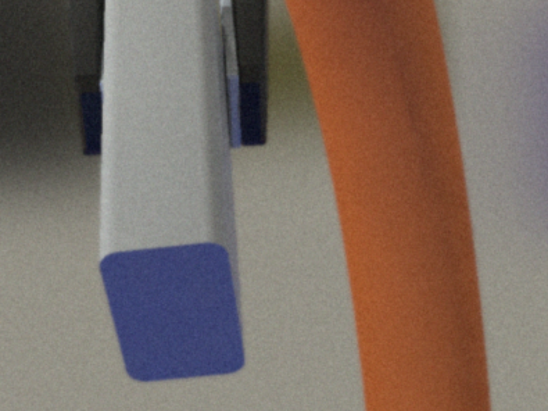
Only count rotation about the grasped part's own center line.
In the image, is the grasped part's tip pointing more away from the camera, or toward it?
toward

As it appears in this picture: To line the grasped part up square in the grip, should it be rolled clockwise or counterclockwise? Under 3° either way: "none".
clockwise
